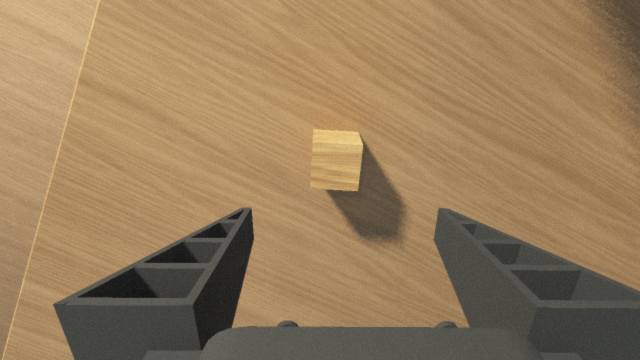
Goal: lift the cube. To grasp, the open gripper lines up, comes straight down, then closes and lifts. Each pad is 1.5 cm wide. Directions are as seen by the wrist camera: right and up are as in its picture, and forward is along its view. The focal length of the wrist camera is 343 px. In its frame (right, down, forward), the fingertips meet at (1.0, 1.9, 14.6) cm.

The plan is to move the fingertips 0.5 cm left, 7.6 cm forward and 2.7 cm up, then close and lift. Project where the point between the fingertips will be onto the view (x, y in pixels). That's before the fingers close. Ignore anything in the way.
(327, 166)

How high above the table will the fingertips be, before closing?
1.6 cm

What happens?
It's held firmly, and lifts cleanly.
